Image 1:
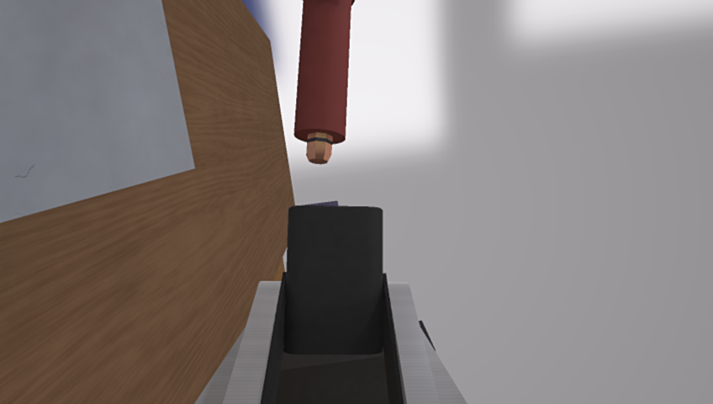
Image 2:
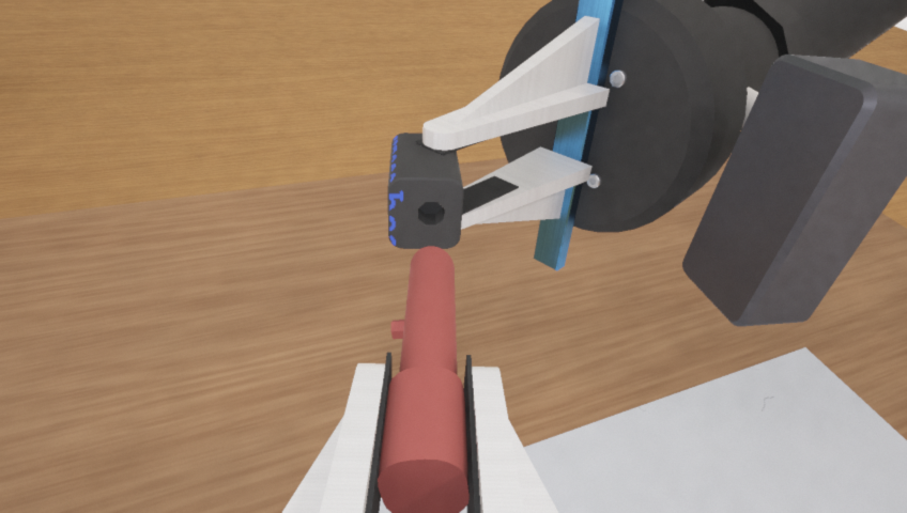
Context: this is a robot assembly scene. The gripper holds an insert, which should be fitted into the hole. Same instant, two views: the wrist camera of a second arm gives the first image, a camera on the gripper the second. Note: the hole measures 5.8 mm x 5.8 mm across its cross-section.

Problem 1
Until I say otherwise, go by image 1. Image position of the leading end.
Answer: (318,161)
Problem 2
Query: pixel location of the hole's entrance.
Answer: (338,210)
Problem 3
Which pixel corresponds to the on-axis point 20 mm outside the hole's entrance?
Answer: (339,115)
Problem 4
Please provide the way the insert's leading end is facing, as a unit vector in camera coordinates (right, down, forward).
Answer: [-0.04, 0.98, -0.19]
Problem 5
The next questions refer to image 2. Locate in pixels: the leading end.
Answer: (432,254)
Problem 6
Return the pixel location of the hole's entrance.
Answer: (431,214)
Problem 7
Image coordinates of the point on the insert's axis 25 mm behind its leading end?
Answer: (429,333)
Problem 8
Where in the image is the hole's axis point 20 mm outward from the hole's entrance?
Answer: (434,266)
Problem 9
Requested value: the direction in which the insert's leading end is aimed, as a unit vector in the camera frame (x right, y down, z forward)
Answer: [-0.01, -0.55, 0.83]
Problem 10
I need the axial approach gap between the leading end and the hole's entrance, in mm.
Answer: 10
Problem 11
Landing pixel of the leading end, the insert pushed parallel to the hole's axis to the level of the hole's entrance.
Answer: (431,230)
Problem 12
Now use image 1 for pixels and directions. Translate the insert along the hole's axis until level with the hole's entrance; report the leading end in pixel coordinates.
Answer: (317,209)
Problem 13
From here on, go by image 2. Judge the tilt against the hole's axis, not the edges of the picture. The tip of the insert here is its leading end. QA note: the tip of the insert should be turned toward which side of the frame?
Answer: Left
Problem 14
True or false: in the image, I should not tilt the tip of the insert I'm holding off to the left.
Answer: False
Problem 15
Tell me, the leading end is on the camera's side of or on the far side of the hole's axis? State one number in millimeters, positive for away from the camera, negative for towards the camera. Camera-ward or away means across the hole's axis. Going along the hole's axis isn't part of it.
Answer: 4
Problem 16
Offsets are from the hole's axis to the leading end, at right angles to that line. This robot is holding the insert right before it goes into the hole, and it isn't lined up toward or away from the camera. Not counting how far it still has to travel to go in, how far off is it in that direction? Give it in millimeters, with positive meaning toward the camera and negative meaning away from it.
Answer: -4 mm
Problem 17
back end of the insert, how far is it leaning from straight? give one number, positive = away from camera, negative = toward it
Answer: -2°
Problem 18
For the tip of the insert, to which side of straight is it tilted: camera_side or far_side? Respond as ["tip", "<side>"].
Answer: ["tip", "far_side"]
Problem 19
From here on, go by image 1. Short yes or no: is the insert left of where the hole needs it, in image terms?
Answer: Yes
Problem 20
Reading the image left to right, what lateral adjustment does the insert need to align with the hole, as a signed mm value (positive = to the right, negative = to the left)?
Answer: +4 mm
